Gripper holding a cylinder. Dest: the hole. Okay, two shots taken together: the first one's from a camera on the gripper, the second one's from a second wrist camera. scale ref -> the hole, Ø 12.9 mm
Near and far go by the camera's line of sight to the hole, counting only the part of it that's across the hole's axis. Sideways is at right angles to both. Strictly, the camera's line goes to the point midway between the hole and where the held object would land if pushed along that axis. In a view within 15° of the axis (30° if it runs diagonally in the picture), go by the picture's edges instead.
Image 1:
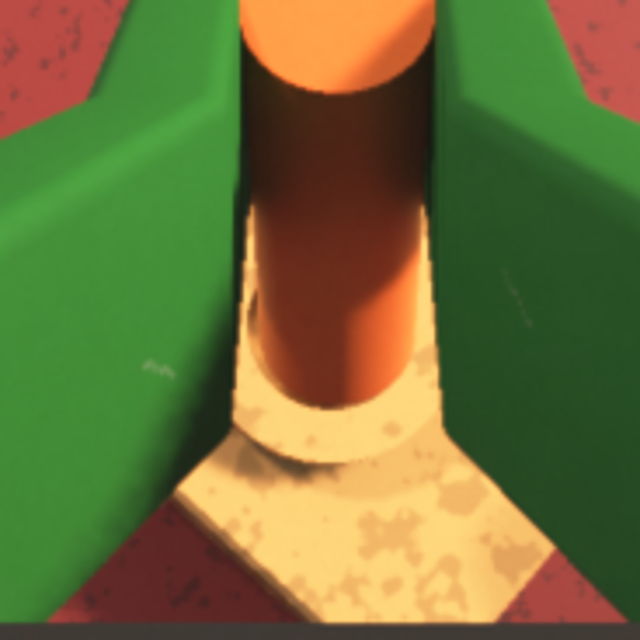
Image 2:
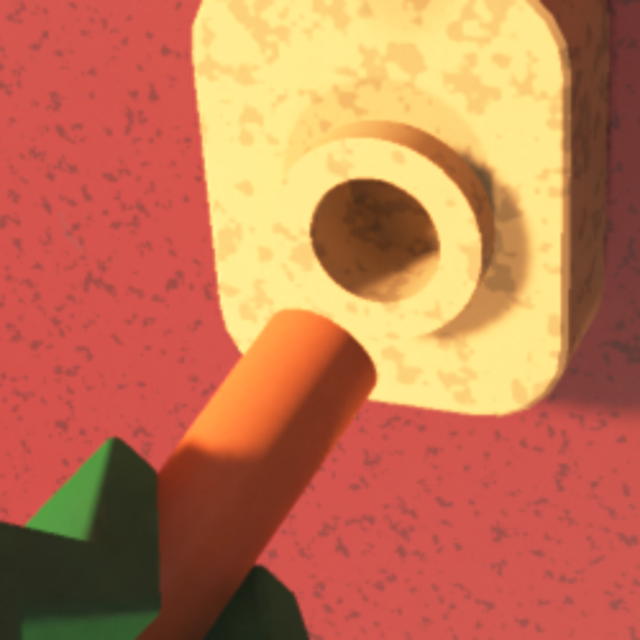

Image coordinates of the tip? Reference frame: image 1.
(337, 332)

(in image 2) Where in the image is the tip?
(322, 353)

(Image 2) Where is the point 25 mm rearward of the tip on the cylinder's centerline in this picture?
(165, 576)

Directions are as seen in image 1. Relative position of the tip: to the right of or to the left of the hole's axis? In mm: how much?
Left, 1.9 mm

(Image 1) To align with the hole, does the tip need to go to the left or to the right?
Right

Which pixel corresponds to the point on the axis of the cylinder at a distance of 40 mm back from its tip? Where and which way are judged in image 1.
(337, 17)

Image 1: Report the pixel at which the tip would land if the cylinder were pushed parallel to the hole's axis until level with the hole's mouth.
(305, 353)

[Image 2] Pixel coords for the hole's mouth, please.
(374, 241)

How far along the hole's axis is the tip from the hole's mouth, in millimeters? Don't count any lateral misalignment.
20.4 mm

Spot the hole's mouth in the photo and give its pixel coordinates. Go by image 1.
(330, 324)

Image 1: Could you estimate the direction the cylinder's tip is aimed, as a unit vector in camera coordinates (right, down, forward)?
[0.00, 0.55, 0.84]

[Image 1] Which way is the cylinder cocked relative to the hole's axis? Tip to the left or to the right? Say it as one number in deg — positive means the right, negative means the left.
+6

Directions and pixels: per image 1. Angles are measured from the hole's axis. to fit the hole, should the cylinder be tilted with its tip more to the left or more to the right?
left

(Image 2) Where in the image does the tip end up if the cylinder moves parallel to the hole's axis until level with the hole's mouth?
(403, 244)

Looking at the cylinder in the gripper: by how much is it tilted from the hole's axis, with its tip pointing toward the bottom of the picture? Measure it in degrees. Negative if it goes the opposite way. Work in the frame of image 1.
+21

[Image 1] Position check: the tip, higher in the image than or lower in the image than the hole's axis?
Lower

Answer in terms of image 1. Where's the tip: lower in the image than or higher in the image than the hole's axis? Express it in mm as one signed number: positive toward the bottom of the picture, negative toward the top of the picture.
+2.2

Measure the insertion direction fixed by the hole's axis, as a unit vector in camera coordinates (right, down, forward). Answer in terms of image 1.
[-0.12, 0.21, 0.97]

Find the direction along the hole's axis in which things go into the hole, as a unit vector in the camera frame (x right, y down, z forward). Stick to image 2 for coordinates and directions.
[0.44, -0.56, 0.70]

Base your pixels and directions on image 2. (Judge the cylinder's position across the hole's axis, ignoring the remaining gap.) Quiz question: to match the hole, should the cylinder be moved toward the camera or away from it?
Away from it
